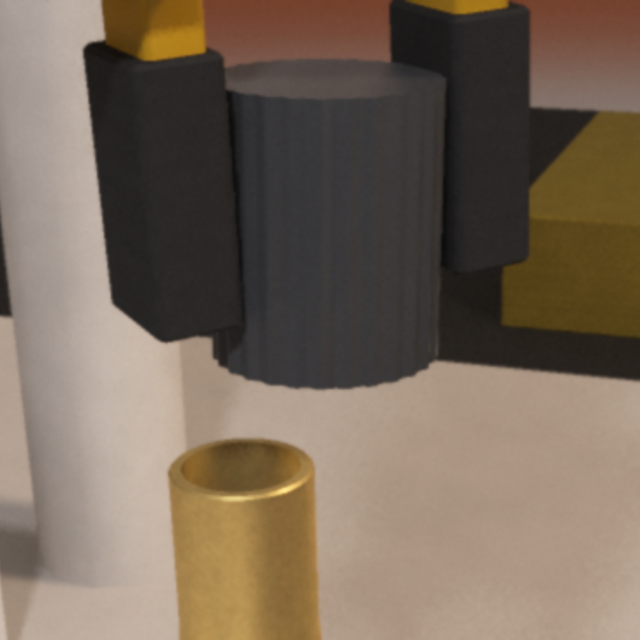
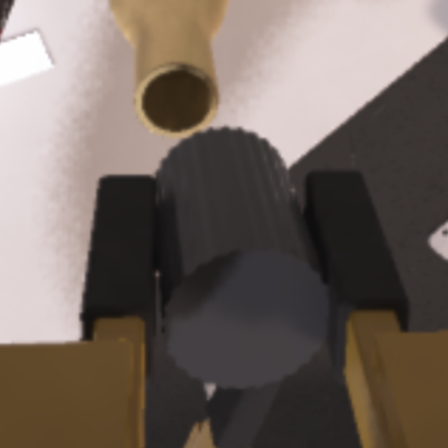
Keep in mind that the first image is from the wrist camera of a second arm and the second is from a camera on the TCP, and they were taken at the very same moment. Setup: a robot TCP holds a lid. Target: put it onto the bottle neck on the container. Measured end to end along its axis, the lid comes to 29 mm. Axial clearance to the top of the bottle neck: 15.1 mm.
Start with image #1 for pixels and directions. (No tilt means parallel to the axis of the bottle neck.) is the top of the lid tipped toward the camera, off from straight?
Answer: no
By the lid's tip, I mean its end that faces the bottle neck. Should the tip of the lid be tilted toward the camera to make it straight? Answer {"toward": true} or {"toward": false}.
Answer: {"toward": false}
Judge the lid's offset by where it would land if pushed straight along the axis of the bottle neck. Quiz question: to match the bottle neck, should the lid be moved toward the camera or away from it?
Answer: Away from it
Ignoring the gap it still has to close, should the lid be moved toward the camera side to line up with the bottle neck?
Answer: No
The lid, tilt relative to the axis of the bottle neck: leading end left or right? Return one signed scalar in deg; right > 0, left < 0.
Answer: -2
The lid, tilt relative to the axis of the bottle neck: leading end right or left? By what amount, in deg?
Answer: left, 2°
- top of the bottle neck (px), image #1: (241, 466)
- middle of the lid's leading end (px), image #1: (324, 350)
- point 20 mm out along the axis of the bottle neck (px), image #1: (232, 298)
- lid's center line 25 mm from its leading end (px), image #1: (325, 117)
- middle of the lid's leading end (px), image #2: (220, 186)
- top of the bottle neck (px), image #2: (176, 101)
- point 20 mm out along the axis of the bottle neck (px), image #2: (181, 167)
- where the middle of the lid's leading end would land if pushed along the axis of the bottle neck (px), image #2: (213, 135)
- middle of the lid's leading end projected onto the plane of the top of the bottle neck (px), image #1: (328, 477)
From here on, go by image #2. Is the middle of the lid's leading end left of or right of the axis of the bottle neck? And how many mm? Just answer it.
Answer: right, 6.4 mm
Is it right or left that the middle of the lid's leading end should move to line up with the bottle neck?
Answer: left
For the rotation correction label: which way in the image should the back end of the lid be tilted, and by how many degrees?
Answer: Left, 2°
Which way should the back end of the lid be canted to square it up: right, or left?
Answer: It should be canted left.
